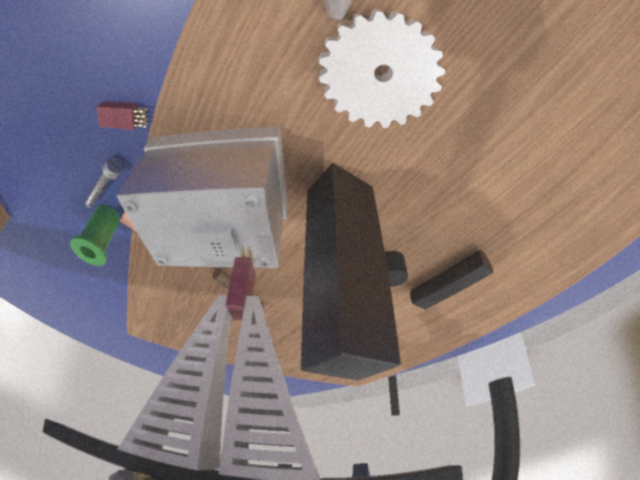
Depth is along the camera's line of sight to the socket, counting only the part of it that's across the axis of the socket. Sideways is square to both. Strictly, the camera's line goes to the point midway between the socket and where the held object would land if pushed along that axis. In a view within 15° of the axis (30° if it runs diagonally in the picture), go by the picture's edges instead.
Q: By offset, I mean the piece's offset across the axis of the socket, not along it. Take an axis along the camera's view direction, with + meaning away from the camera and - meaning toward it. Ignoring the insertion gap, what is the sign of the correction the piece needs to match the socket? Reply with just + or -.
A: +
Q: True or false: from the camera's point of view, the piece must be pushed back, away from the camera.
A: True
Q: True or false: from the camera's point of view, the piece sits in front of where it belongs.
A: True
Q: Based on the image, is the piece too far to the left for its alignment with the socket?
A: No
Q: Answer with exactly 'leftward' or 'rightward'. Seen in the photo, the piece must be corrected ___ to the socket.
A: leftward
